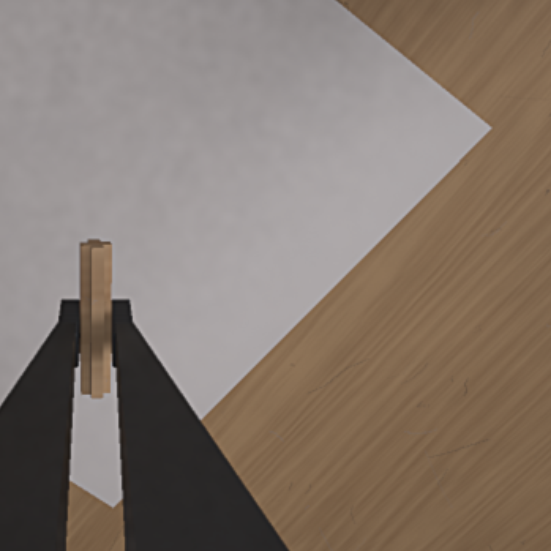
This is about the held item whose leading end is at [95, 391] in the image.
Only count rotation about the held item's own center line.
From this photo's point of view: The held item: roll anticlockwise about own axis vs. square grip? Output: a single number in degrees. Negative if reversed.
8
